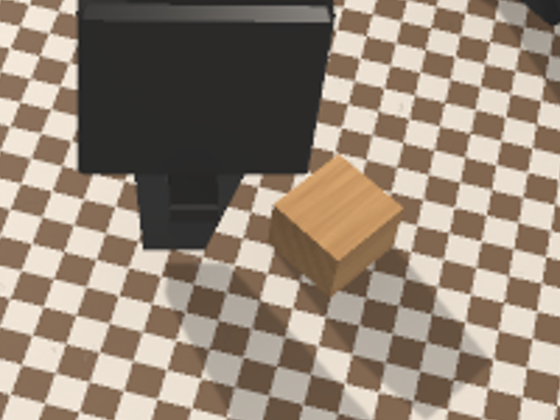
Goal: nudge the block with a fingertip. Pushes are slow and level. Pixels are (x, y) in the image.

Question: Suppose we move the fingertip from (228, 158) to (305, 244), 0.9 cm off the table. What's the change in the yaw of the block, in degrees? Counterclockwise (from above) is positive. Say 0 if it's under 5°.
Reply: 49
